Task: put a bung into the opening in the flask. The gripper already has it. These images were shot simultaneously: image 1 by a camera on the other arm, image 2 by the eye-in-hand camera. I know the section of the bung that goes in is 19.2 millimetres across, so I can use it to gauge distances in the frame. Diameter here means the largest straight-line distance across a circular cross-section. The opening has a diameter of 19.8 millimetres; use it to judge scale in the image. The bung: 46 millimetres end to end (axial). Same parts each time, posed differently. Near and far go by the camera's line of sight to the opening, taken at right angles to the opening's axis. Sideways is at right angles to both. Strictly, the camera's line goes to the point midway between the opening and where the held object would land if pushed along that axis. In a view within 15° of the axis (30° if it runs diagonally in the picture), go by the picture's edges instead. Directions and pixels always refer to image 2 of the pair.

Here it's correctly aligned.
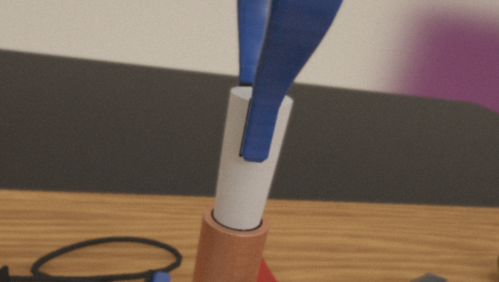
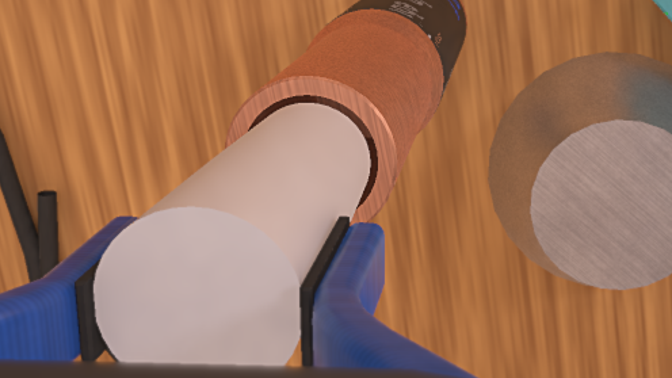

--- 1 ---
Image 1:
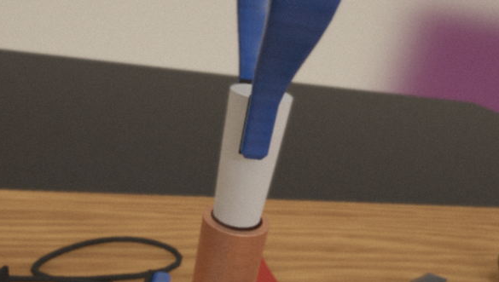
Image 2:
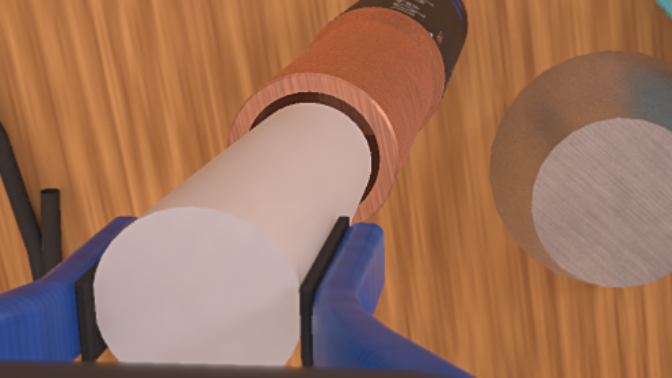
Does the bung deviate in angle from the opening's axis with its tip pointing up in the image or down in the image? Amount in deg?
0°
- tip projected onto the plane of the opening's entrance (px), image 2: (312, 159)

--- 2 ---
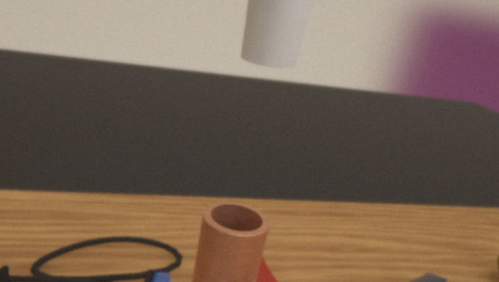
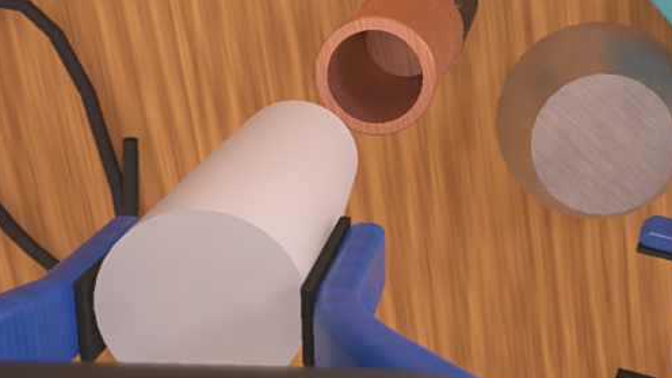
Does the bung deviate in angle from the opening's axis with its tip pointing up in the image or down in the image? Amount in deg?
up, 1°
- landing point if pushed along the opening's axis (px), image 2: (365, 75)

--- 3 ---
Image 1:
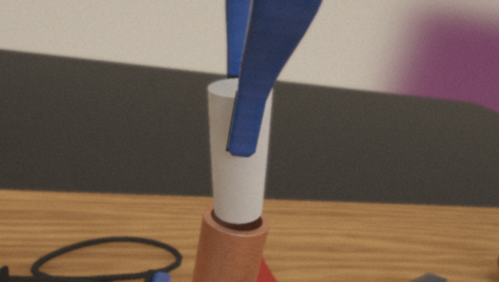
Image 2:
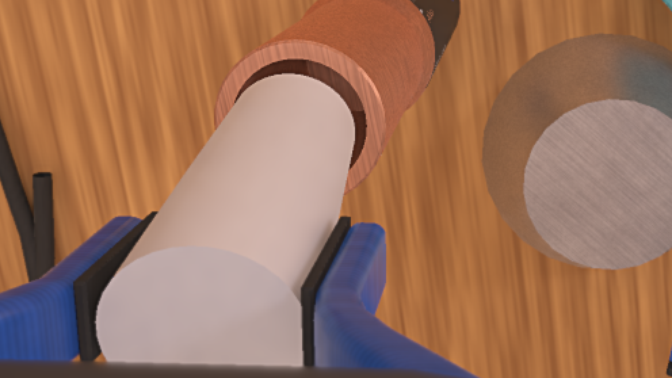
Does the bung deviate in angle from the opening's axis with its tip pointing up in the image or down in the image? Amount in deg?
up, 10°
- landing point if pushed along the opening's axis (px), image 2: (298, 124)

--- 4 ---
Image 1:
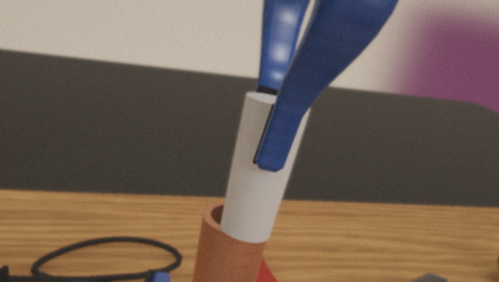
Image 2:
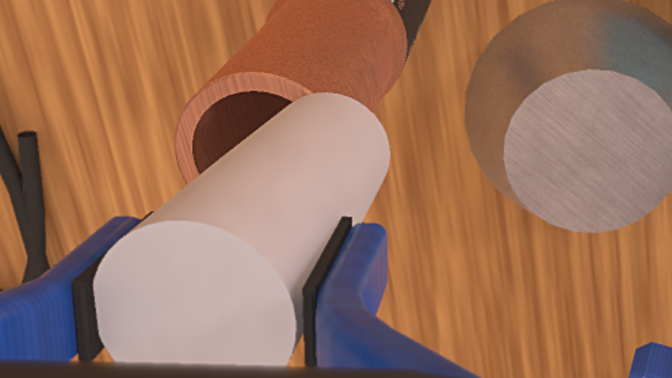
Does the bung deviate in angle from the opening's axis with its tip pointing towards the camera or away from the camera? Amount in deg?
0°
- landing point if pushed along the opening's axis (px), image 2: (331, 147)

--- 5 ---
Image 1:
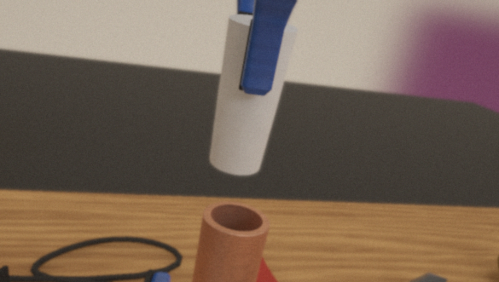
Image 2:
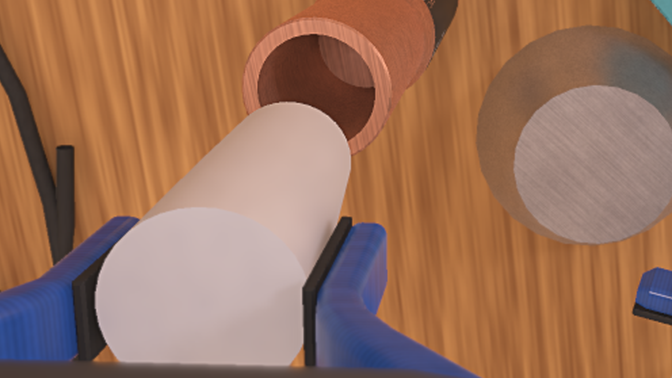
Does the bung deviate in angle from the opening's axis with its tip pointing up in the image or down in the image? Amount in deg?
0°
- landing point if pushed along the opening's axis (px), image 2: (323, 120)
